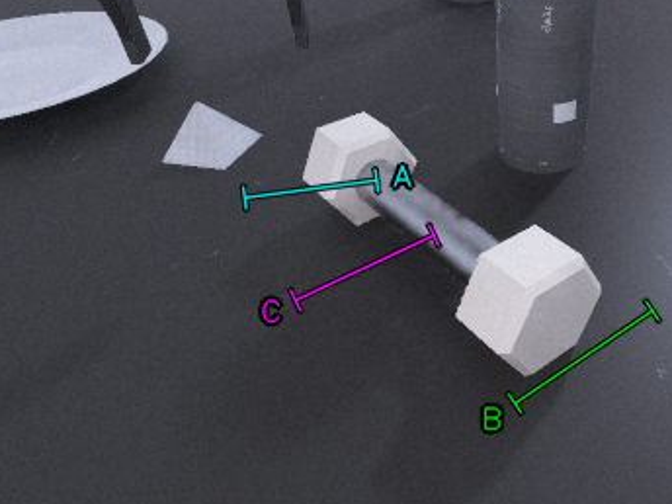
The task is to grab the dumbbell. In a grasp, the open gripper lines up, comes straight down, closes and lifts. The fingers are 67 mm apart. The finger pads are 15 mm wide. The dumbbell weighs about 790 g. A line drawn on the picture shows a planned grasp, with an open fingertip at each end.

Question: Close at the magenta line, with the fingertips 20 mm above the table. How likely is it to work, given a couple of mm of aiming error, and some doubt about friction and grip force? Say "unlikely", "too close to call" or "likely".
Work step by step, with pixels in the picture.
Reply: Open fingertips: (295, 300) and (433, 235)
Way in: a finger hits the dumbbell at (444, 214).
Answer: unlikely
